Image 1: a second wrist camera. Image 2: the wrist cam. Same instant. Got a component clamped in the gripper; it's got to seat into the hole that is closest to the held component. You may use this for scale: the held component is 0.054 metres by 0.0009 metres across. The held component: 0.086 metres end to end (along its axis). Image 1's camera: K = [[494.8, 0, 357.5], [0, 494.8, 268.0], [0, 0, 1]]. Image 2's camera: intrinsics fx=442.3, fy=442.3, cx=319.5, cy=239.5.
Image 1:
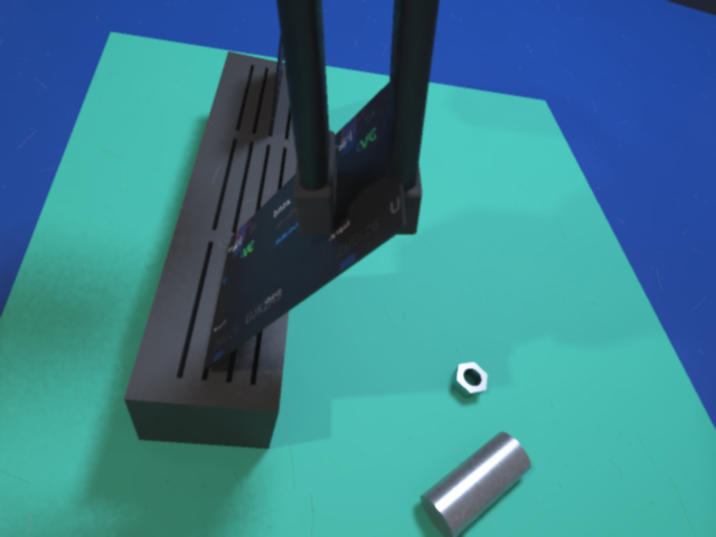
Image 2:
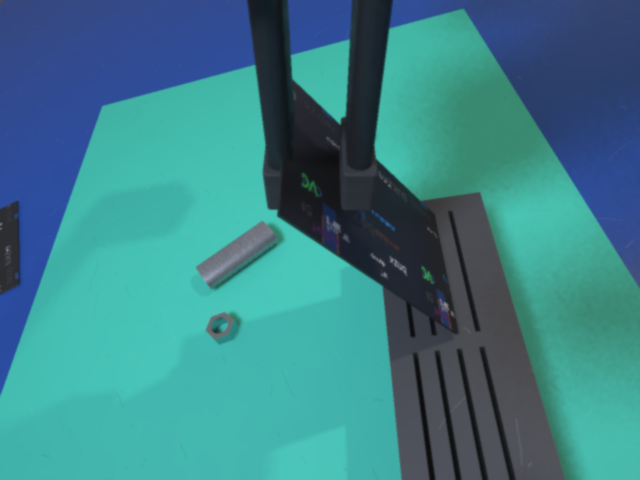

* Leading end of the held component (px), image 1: (220, 297)
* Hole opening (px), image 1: (219, 305)
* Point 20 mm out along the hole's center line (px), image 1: (219, 271)
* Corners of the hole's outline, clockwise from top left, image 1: (228, 245), (233, 245), (207, 378), (201, 378)
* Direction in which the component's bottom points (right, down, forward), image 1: [-0.66, 0.46, 0.59]
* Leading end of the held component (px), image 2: (443, 268)
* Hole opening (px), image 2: (442, 267)
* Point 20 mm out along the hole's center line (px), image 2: (442, 237)
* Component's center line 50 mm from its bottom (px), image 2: (365, 203)
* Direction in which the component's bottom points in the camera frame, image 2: [0.66, 0.44, 0.61]
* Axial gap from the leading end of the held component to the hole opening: 2.5 mm
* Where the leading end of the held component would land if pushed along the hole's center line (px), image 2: (443, 271)
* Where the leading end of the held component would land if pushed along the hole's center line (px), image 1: (219, 300)
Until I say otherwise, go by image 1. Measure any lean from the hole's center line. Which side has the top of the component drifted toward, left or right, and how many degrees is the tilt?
Right, 28°
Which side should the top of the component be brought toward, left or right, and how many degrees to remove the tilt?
Left, 28°
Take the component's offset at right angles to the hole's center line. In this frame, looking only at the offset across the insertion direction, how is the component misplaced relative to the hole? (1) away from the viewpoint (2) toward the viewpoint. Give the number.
1
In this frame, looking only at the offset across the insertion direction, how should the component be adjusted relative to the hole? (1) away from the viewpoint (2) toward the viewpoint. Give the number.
2
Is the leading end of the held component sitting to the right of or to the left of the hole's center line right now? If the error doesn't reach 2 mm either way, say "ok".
ok
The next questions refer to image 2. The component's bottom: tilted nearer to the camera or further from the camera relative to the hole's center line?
Further
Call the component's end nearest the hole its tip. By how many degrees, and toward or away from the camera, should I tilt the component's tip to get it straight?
5 degrees, toward the camera.
